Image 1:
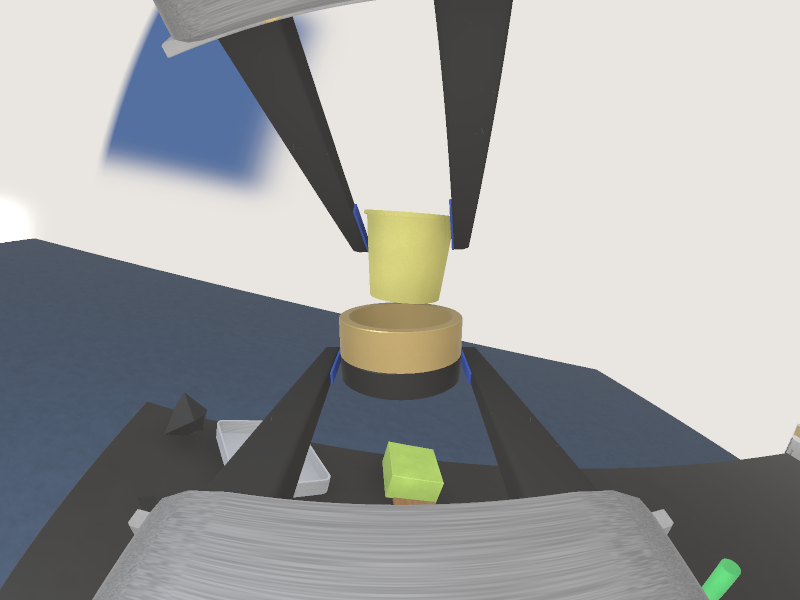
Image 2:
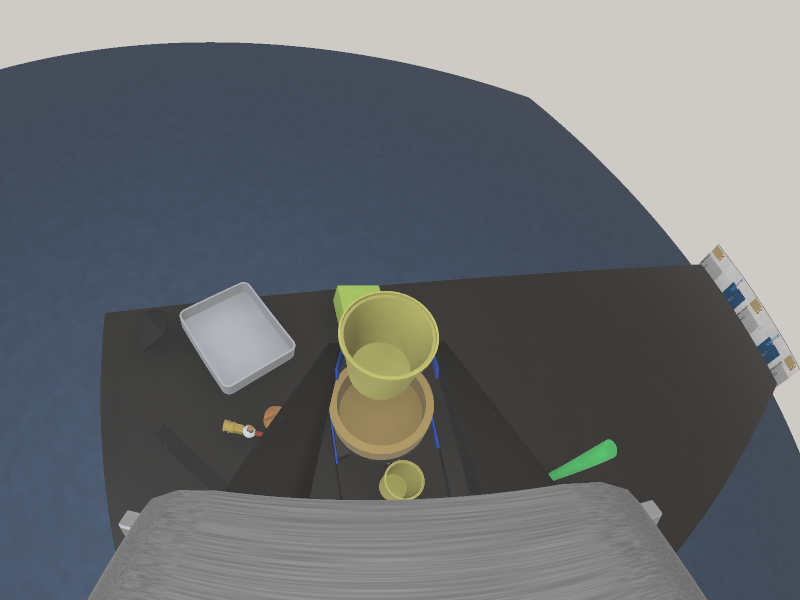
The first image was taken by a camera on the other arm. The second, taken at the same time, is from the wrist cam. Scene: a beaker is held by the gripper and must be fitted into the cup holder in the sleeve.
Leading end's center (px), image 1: (404, 295)

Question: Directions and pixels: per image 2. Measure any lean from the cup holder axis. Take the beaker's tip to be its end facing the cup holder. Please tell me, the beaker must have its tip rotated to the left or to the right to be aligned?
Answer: To the right.

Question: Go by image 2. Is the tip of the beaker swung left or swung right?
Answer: It's swung left.
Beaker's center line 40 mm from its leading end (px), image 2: (388, 335)
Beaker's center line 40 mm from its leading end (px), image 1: (410, 217)
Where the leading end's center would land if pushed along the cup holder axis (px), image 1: (404, 306)

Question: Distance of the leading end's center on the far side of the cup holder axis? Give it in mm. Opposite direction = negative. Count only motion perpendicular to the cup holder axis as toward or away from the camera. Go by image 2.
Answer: 17.0

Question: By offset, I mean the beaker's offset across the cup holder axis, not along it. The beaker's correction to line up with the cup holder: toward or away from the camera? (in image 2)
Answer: Toward
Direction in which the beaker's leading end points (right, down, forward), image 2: [-0.14, 0.54, 0.83]
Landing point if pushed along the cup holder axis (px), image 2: (380, 373)
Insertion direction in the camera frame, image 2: [-0.07, 0.55, 0.83]
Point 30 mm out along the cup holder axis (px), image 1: (400, 251)

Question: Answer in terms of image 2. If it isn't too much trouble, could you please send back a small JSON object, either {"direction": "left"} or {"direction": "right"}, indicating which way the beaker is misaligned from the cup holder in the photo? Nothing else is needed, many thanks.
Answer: {"direction": "left"}

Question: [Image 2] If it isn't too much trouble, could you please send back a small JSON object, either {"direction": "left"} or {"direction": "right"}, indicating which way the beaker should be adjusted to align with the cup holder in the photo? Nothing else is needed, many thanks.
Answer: {"direction": "right"}
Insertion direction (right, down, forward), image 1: [0.00, 0.98, 0.22]
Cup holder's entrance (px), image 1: (400, 314)
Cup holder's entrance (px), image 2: (381, 402)
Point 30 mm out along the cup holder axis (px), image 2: (382, 381)
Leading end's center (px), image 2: (380, 369)
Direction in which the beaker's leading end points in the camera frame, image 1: [-0.08, 0.97, 0.23]
